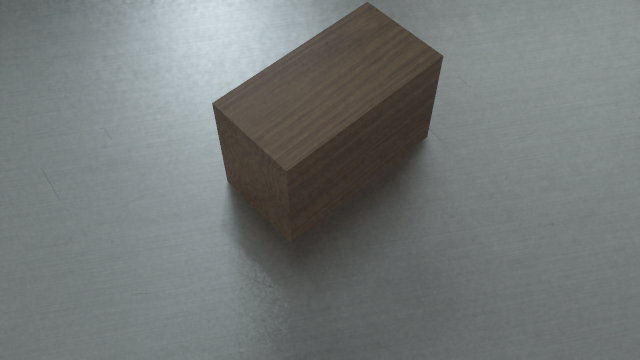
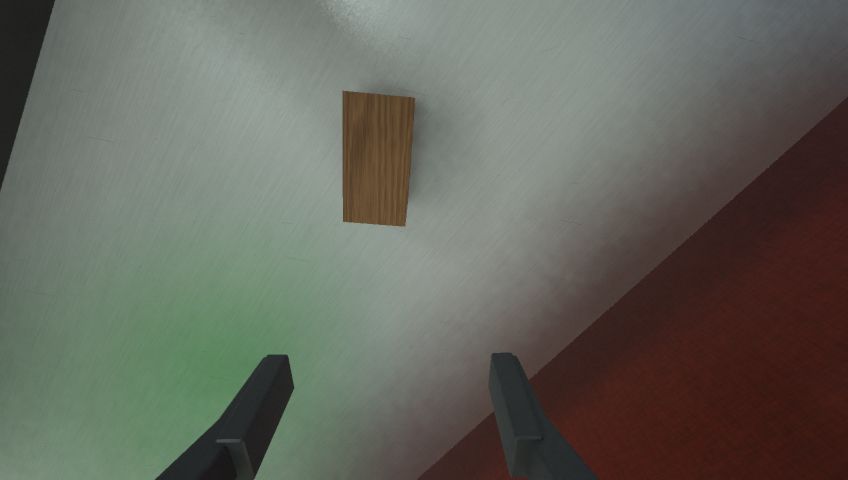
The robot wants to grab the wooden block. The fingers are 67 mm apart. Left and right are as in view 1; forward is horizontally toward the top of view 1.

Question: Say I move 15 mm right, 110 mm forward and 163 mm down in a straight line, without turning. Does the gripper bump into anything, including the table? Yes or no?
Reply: Yes
